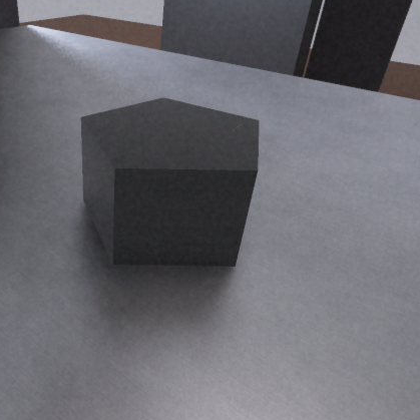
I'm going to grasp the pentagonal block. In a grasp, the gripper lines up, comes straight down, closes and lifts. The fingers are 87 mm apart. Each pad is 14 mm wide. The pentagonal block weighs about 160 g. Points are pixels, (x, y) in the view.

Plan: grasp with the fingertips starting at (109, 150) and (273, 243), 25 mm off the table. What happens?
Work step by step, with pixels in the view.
Way in: a finger hits the pentagonal block at (98, 117).
Answer: A finger hits the pentagonal block on the way in.
